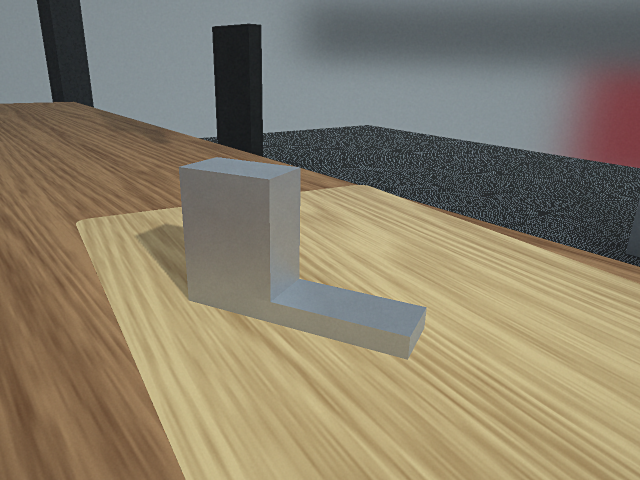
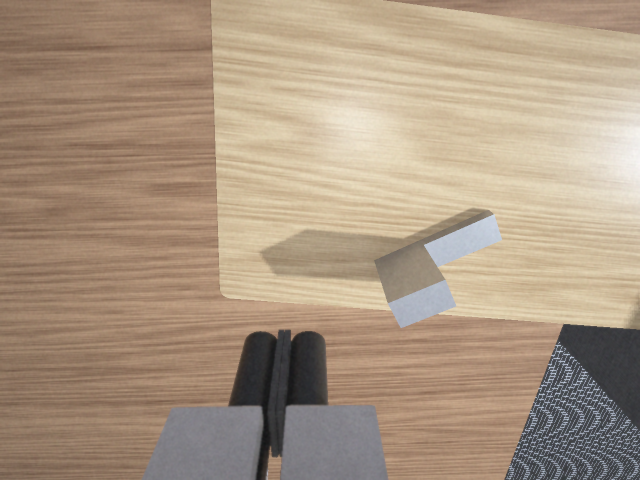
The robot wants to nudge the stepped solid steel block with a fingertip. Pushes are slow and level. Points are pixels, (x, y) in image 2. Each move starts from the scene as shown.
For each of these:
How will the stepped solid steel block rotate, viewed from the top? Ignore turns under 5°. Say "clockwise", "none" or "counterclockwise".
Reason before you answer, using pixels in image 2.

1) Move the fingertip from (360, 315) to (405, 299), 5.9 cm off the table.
Center of mass: (420, 273)
Looking along the push, its line passes 0.1 cm right of the center of mass.
That leaves almost no lever to turn it.
Answer: none

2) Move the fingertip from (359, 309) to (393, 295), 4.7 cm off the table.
Center of mass: (420, 273)
The line of the push goes through the center of mass.
That leaves almost no lever to turn it.
Answer: none
